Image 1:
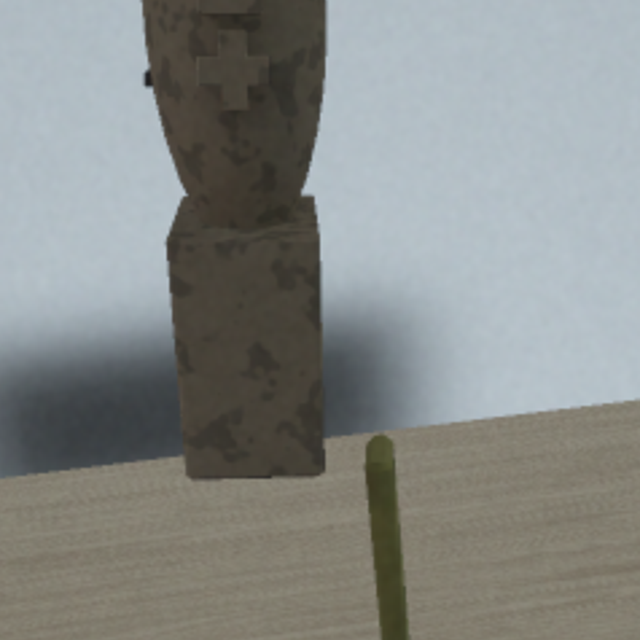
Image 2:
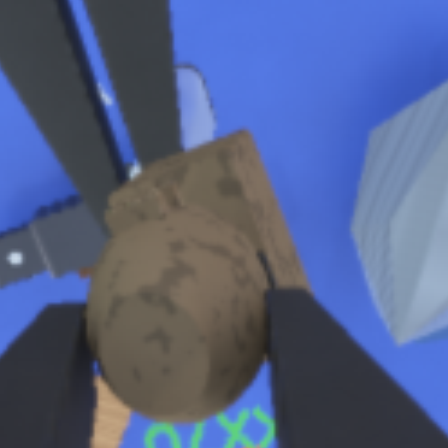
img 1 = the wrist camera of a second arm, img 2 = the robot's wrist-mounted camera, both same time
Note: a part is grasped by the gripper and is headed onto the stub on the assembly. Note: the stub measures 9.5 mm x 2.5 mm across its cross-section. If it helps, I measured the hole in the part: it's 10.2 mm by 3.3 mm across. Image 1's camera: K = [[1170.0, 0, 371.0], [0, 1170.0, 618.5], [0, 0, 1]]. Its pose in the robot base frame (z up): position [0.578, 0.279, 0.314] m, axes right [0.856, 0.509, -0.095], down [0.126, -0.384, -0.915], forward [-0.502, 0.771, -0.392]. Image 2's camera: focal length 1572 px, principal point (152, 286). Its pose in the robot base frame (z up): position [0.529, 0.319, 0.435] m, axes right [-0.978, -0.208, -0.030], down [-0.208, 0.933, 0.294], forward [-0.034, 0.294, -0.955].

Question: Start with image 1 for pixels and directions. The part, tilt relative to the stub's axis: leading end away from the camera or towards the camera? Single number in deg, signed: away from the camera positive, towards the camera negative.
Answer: +5
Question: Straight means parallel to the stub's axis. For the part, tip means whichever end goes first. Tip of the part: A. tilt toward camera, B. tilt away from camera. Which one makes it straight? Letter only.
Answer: A
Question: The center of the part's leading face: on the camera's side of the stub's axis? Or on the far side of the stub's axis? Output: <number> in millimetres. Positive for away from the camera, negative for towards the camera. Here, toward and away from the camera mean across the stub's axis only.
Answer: -4.4
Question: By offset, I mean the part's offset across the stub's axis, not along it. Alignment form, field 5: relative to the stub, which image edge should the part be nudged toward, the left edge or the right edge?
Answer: Right edge
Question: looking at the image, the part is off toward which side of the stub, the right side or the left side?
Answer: the left side
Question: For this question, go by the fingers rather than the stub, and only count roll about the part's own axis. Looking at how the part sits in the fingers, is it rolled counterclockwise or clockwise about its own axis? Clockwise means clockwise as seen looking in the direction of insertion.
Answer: counterclockwise
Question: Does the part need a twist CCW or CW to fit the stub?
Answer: It needs a 5° twist CW.
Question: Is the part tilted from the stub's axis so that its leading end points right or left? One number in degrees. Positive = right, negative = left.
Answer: -5
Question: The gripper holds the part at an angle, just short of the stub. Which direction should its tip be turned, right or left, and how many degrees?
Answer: Right, 5 degrees
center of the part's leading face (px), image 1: (257, 437)
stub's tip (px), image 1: (378, 448)
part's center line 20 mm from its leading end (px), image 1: (244, 194)
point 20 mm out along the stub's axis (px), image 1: (358, 218)
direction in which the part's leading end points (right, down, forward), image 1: [0.00, 0.86, 0.50]
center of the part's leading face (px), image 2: (229, 234)
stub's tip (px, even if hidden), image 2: (146, 305)
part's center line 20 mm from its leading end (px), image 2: (202, 277)
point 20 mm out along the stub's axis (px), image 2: (134, 366)
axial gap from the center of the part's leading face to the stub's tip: 3.5 mm
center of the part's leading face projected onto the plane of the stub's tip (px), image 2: (229, 226)
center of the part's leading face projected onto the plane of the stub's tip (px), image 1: (262, 476)
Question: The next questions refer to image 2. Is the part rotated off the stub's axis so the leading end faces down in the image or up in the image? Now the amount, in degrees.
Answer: 2 deg down
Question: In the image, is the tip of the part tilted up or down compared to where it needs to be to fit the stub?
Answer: down
